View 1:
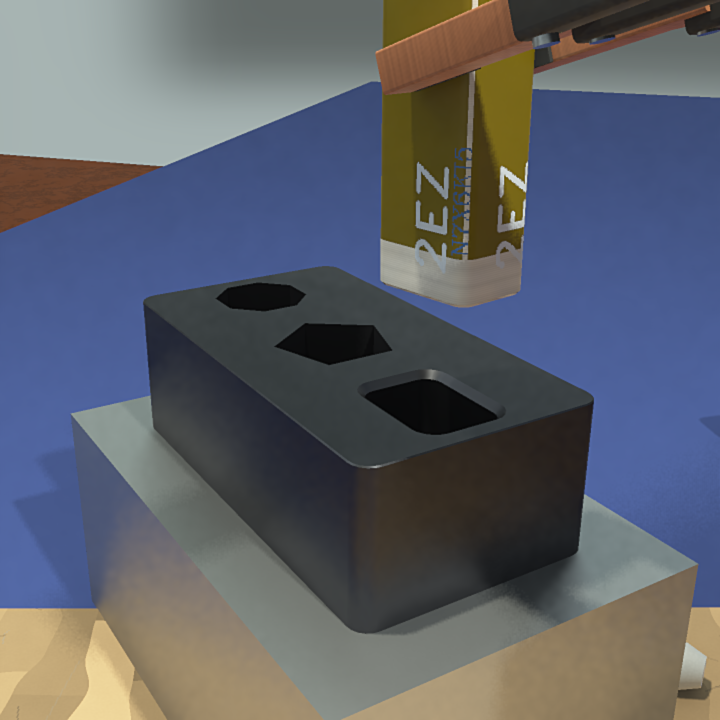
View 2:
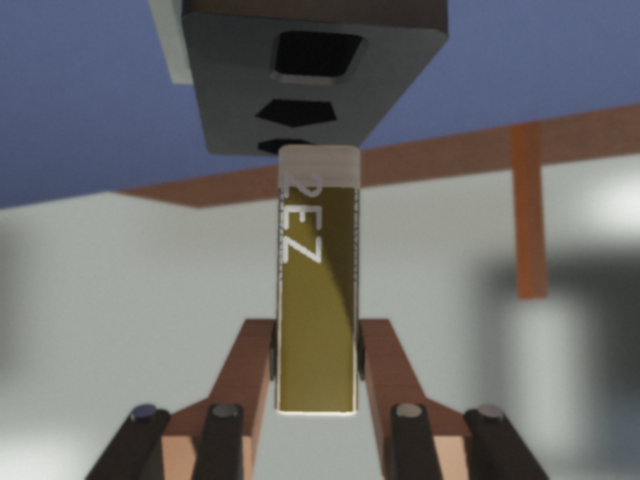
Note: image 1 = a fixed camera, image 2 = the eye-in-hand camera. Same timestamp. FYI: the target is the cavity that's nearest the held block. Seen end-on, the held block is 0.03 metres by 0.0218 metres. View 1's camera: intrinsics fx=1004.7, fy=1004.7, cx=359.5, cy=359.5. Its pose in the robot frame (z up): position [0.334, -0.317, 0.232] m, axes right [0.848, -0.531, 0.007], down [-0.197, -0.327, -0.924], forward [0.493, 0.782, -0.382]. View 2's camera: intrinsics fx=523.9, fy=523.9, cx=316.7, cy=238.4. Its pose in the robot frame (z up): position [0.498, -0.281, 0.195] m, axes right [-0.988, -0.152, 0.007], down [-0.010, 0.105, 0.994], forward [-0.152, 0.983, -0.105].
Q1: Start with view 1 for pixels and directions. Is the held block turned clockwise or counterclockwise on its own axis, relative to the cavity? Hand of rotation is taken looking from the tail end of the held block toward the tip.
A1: Counterclockwise
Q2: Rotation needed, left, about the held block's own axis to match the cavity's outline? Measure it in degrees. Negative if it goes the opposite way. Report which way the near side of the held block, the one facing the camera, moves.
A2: 8.8
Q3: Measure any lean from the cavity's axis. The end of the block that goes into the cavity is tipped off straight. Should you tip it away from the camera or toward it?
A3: away
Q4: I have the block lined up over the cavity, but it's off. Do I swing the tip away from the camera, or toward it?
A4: Away from the camera.
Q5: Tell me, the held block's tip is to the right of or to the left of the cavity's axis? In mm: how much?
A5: Right, 3.6 mm
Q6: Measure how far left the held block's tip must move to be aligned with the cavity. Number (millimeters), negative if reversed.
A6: 3.6
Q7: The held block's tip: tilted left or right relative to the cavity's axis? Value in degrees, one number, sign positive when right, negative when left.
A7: 0.5
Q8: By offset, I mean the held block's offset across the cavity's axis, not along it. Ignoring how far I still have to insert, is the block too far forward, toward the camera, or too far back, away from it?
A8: It's too far forward.
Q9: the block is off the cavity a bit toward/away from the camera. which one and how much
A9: toward, 4.8 mm
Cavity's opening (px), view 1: (430, 399)
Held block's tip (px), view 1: (449, 287)
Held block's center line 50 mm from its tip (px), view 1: (456, 71)
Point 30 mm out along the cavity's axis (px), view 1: (434, 288)
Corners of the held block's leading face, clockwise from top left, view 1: (378, 282), (437, 268), (522, 292), (462, 309)
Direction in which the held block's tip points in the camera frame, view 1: [0.00, 0.94, 0.35]
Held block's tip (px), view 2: (319, 157)
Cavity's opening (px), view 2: (315, 61)
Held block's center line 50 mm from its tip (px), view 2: (317, 331)
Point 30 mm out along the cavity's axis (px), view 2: (316, 156)
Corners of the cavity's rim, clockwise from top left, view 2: (281, 32), (366, 38), (343, 83), (273, 79)
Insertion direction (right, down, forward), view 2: [-0.01, -0.99, 0.10]
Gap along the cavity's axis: 32.0 mm
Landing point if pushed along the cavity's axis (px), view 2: (318, 52)
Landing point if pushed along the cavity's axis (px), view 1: (443, 408)
